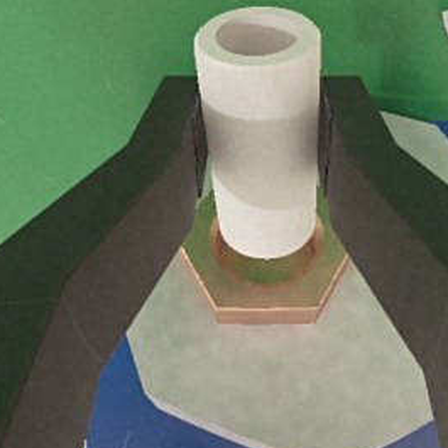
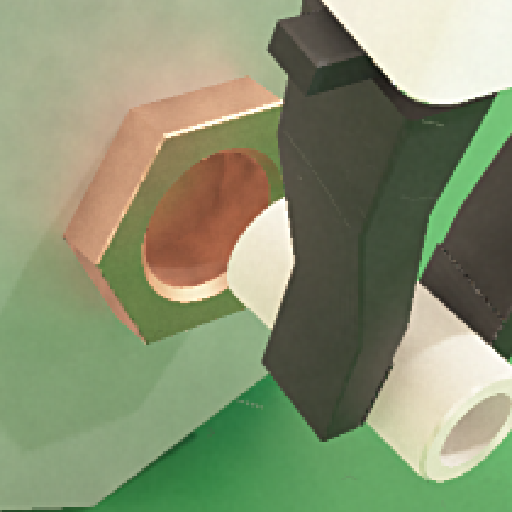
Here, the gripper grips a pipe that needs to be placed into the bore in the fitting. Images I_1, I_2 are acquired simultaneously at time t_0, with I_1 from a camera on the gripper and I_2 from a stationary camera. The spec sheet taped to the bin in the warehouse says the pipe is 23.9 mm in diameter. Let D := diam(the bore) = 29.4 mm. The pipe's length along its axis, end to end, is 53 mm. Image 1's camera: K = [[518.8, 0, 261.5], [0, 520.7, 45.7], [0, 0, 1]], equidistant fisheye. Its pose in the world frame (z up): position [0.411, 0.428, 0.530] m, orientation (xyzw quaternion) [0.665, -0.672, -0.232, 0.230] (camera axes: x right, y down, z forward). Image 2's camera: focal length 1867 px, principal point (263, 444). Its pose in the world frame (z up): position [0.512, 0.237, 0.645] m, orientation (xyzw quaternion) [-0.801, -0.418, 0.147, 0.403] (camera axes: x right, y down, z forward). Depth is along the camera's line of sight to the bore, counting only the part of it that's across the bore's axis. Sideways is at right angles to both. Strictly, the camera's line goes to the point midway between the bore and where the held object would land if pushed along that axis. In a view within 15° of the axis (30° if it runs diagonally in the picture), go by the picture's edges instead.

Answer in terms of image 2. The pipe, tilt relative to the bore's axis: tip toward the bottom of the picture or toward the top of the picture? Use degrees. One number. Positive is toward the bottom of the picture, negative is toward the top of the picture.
-4
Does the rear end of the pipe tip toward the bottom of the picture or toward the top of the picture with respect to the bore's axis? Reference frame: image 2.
down
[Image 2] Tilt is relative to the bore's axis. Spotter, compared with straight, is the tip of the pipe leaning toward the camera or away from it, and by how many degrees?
Toward the camera, 6°
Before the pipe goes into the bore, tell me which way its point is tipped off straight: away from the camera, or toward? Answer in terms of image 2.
Toward
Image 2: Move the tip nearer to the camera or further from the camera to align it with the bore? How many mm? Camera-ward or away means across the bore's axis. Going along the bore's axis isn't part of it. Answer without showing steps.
further, 5.0 mm
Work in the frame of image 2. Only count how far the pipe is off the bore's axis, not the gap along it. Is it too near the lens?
Yes
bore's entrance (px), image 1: (266, 235)
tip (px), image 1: (267, 220)
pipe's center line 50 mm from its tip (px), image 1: (257, 49)
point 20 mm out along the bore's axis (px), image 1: (266, 196)
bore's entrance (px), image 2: (214, 226)
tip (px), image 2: (279, 246)
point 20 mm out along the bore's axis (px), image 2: (279, 278)
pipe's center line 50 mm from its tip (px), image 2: (462, 417)
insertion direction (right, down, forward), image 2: [-0.61, -0.55, 0.57]
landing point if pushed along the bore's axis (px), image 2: (216, 196)
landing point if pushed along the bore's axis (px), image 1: (267, 256)
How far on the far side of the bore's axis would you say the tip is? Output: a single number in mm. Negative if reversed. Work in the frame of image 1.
-6.8
